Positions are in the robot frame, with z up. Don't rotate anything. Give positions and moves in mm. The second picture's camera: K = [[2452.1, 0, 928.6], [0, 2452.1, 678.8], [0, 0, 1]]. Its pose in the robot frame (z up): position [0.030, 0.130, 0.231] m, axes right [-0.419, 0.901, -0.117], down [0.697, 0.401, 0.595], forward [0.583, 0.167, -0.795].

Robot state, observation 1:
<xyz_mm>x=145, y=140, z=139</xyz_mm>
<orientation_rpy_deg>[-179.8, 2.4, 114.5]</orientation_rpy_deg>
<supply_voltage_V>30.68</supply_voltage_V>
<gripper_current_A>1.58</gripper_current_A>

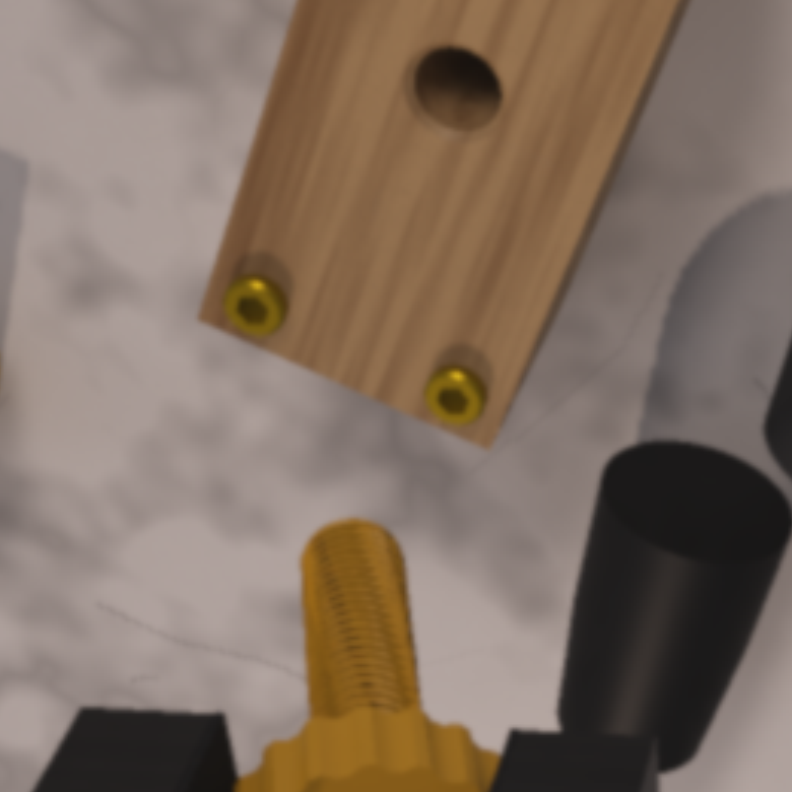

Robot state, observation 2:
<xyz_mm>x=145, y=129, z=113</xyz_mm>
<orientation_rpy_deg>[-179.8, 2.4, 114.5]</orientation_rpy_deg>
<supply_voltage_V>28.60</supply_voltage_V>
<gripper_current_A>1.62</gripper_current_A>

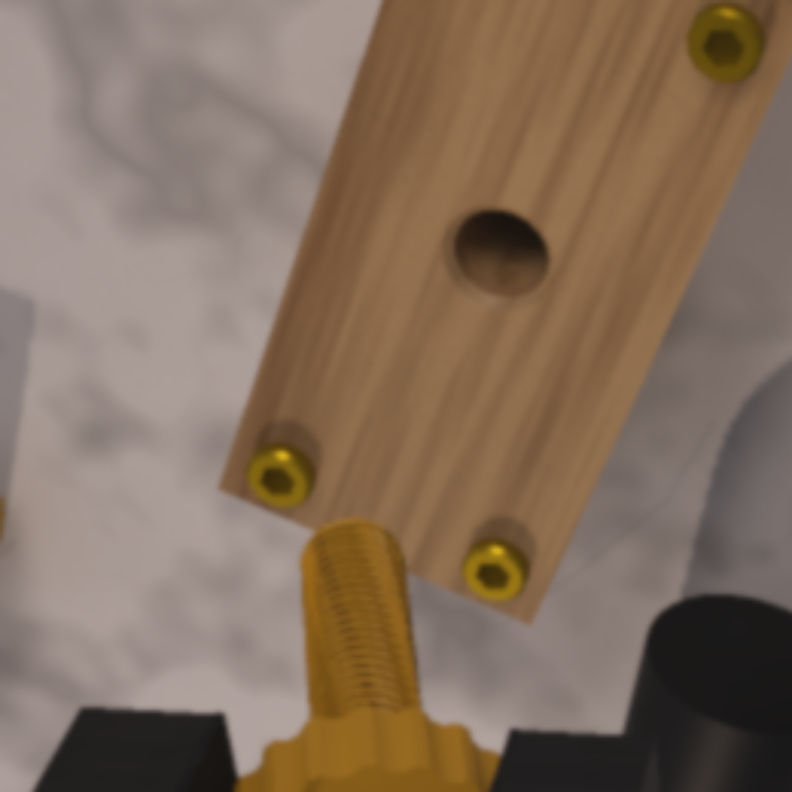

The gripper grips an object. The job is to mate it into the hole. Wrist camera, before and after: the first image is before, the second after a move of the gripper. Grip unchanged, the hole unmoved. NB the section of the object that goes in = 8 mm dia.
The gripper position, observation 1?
x=145, y=140, z=139
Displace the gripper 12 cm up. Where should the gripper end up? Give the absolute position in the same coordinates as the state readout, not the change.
x=145, y=129, z=233
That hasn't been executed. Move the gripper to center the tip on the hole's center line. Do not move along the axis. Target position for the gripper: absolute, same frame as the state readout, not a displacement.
x=142, y=128, z=113
